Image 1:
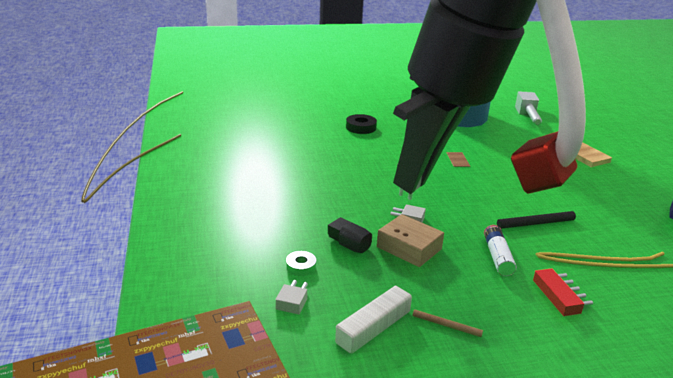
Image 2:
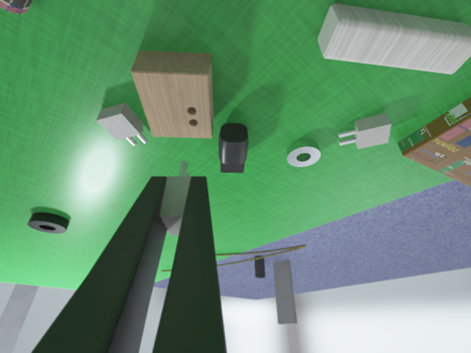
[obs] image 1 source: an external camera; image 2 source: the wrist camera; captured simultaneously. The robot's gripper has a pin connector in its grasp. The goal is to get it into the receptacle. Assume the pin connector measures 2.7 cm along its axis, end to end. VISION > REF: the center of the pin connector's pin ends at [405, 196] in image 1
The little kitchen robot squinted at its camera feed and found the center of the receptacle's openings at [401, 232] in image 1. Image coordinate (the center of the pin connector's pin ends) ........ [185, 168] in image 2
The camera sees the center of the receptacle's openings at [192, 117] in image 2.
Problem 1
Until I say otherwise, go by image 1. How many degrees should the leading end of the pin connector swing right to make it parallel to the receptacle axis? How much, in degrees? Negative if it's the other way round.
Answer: 2.6
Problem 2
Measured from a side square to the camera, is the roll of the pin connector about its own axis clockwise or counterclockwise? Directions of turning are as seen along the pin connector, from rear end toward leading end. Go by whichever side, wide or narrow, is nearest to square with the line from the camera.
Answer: Clockwise
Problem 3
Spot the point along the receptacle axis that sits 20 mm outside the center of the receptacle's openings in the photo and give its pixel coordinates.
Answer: [403, 210]
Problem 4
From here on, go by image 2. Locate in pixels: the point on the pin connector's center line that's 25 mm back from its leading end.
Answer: [178, 220]
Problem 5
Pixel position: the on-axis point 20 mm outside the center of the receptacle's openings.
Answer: [188, 147]
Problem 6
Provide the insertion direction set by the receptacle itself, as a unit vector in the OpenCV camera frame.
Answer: [0.00, -0.83, 0.55]
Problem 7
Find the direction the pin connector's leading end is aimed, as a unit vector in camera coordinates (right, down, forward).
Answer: [0.00, -0.80, 0.60]
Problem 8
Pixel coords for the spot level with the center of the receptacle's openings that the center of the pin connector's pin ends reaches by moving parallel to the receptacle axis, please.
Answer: [192, 117]
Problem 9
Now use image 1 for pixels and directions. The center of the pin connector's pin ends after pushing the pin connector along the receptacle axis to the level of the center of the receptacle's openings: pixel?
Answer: [401, 232]
